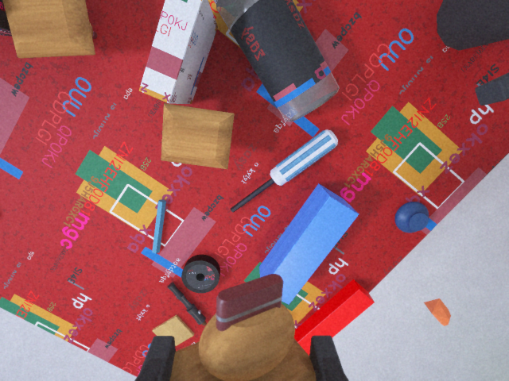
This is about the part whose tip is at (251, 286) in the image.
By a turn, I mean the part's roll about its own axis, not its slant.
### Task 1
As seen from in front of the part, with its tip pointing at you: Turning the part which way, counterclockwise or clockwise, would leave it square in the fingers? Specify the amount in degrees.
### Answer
30 degrees clockwise
